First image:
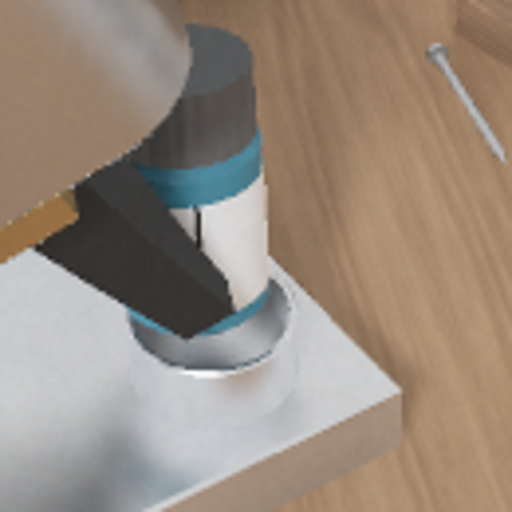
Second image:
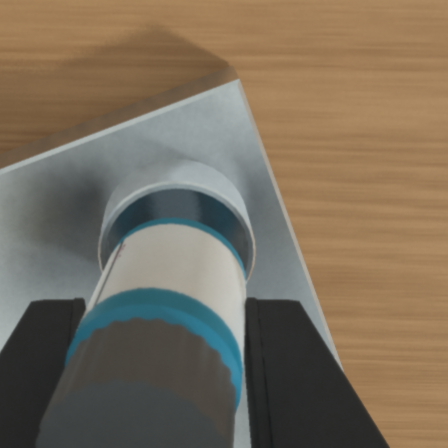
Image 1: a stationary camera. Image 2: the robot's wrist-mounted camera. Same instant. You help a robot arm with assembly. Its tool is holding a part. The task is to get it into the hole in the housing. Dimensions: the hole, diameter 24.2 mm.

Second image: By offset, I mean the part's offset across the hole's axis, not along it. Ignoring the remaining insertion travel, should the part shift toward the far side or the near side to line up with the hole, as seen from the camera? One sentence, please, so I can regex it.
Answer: It should shift toward the near side.
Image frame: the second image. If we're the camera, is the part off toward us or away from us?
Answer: away from us
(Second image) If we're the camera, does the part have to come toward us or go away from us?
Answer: toward us
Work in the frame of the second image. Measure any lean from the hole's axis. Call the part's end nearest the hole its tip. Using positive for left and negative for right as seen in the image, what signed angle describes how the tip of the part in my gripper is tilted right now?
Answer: -8°
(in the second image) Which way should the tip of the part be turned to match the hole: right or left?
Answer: Left
